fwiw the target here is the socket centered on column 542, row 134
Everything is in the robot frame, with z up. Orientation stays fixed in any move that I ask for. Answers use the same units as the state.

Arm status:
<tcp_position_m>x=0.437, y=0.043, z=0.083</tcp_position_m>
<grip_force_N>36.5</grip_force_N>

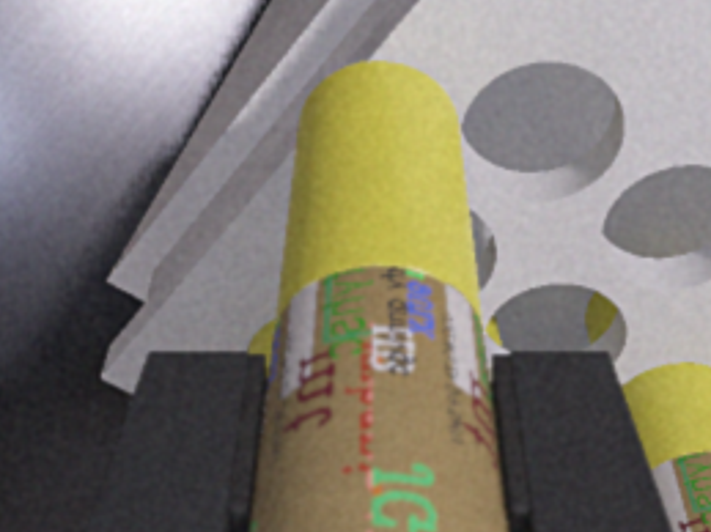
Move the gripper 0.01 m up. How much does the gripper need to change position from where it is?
x=0.000, y=0.000, z=0.010
